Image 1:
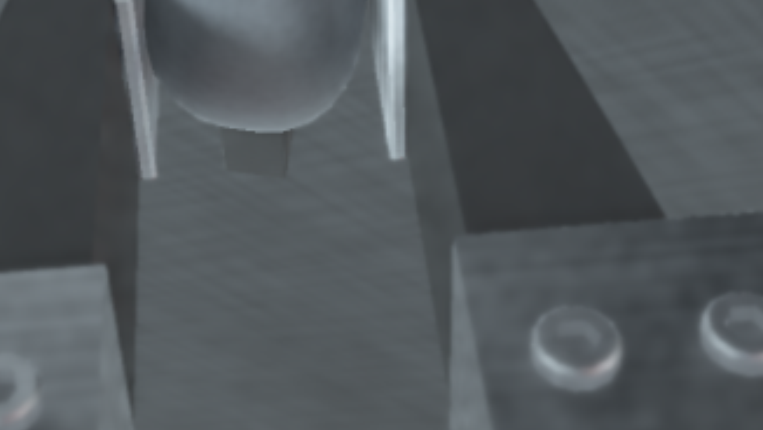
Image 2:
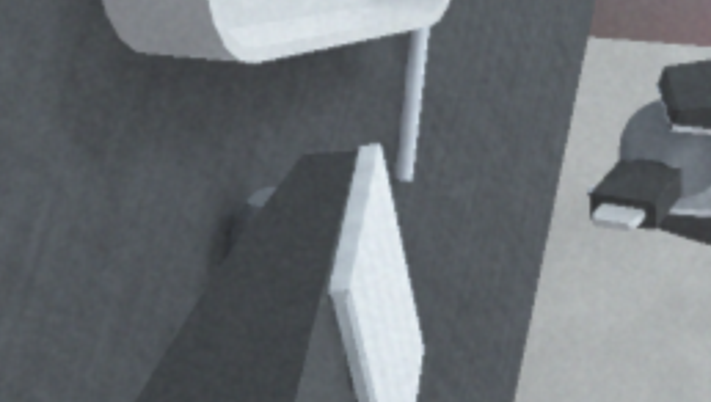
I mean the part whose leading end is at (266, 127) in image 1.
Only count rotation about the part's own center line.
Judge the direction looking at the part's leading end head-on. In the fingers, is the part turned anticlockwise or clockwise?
anticlockwise
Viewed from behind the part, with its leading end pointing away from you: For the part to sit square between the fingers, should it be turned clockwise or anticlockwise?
anticlockwise
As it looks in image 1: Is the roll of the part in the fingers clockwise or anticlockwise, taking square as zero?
clockwise
